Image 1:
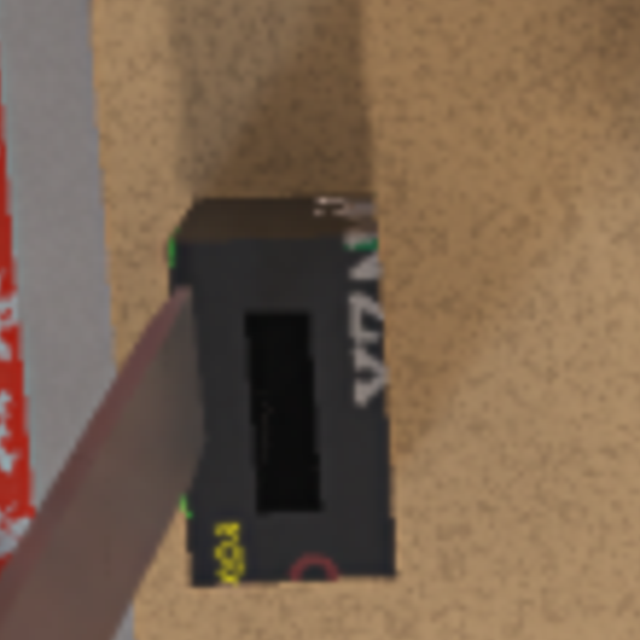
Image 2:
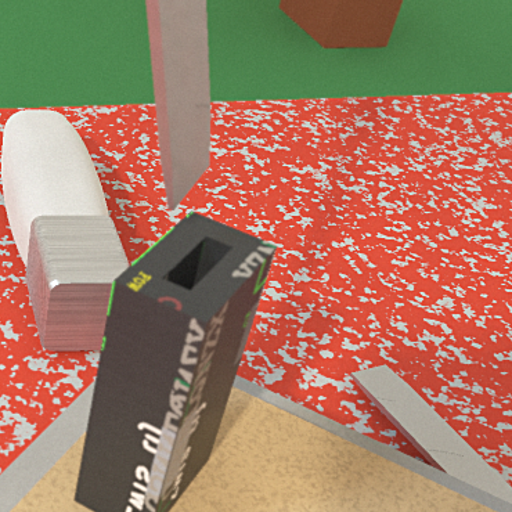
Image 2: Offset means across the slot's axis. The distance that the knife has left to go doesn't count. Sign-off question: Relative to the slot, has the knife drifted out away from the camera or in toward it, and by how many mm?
Out away from the camera, 6 mm

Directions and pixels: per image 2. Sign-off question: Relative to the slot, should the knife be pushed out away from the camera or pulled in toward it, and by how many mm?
In toward the camera, 6 mm

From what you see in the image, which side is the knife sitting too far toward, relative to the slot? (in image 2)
The left

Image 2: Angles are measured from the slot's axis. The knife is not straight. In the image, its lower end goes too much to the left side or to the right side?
right

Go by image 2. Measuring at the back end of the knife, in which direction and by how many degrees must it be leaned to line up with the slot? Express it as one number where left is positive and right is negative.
-13°

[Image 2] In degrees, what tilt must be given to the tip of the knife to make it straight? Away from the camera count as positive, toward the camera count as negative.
-10°

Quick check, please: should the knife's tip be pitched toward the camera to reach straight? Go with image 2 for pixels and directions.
Yes

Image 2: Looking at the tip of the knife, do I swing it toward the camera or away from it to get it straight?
Toward
